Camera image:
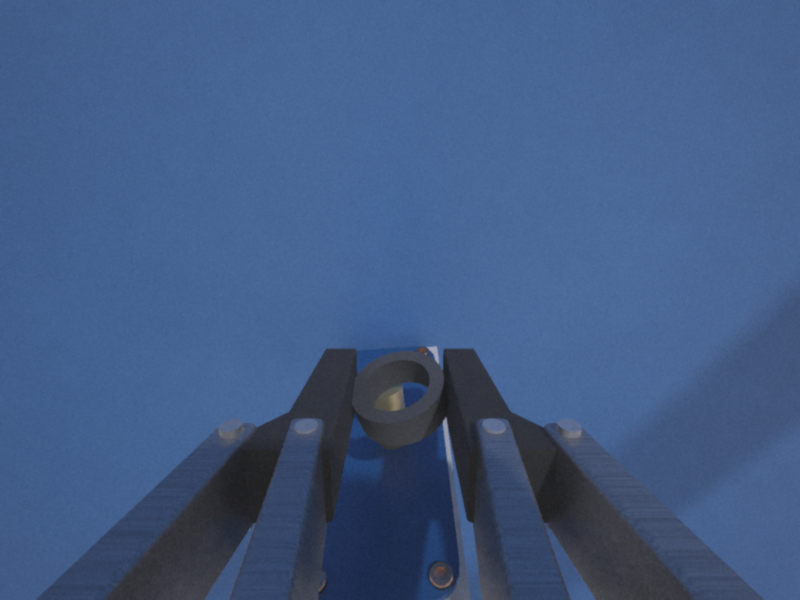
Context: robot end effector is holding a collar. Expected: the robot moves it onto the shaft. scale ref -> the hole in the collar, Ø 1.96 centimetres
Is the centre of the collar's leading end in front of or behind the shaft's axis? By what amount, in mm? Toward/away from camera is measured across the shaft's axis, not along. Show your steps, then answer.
Leading end at (403, 406), shaft at (385, 384)
Gap along the axis ≈ 3.3 mm
Pushed straight on, it lands at (404, 414)
Its miss has a component of 32.4 px toward the viewer
Scale that way ≈ 2.34 px/mm
Offset = 32.4 / 2.34 = 13.8 mm
Answer: 13.8 mm in front
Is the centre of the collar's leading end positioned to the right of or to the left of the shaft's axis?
Right
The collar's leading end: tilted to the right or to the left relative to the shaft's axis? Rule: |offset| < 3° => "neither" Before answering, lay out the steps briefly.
Leading end at (403, 406)
10 mm back along its center line: (396, 383)
If it were straight, that would be at (401, 383)
The difference has a component of 4.8 px to the left
At about 3.46 px/mm, that's 4.8 / 3.46 = 1.4 mm
Its tail end leans asin(1.4 / 10) = 8° that way, so its leading end points to the right
Answer: Right
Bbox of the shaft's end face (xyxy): [368, 372, 401, 396]
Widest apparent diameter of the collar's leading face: 92 px
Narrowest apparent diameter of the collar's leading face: 70 px
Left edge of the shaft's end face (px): (368, 386)
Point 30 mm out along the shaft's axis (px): (374, 311)
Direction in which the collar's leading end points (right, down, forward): [0.22, 0.81, 0.54]
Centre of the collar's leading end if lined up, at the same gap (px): (384, 376)
